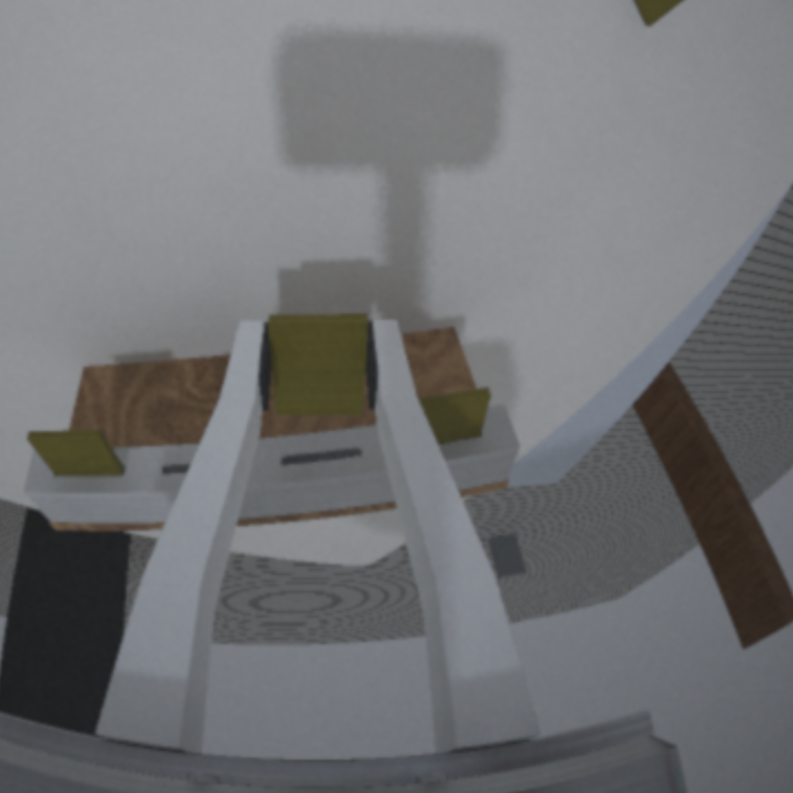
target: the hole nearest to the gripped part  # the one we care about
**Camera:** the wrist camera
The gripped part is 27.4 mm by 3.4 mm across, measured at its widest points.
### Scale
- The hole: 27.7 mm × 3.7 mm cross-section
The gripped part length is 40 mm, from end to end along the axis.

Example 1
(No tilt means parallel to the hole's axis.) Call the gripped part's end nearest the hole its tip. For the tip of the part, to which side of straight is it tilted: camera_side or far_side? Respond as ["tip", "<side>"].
["tip", "camera_side"]

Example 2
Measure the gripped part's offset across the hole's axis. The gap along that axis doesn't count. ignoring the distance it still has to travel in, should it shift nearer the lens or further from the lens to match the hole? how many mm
nearer the lens, 5 mm

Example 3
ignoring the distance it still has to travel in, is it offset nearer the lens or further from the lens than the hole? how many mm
further from the lens, 5 mm

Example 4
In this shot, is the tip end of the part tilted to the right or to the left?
It's tilted to the left.

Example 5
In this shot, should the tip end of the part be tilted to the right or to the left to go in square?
It should be tilted to the right.

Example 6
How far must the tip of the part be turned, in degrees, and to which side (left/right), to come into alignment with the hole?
4 degrees, right

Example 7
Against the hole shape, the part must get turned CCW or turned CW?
CCW

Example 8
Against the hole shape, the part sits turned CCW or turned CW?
CW
